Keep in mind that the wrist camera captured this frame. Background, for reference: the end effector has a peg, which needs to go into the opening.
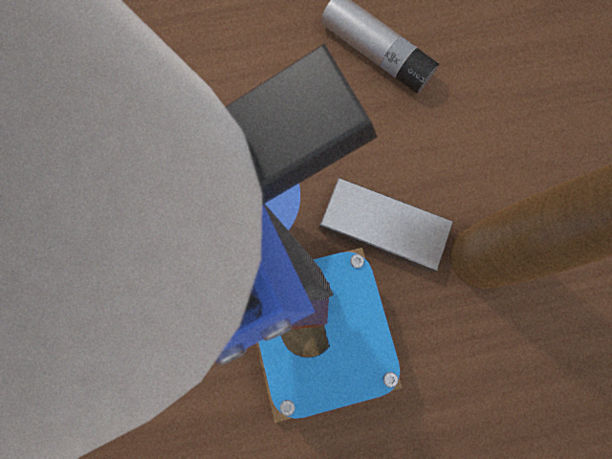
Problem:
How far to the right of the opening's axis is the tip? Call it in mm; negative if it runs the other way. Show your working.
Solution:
Tip at [315, 302], opening at [307, 329]
Gap along the axis ≈ 3.3 mm
Pushed straight in, it lands at [314, 302]
Its miss has a component of 7.1 px right
Scale that way ≈ 2.32 px/mm
Offset = 7.1 / 2.32 = 3.1 mm
So: +3.1
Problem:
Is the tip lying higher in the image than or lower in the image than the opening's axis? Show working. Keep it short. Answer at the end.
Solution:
Tip at [315, 302], opening at [307, 329]
Gap along the axis ≈ 3.3 mm
Pushed straight in, it lands at [314, 302]
Its miss has a component of 26.7 px toward the top of the picture
Scale that way ≈ 2.37 px/mm
Offset = 26.7 / 2.37 = 11.3 mm
So: higher
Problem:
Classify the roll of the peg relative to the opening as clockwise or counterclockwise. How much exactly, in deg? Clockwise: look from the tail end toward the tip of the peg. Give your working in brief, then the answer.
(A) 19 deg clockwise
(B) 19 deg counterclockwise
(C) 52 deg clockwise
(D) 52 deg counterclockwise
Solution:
Across its tip, its midline runs from [313, 326] to [316, 277]
Matched to the opening, that would run from [321, 326] to [309, 278]
So it's rolled about 19° clockwise
So: A
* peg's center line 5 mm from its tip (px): [312, 301]
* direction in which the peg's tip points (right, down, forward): [0.29, 0.18, 0.94]
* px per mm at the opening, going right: 2.3
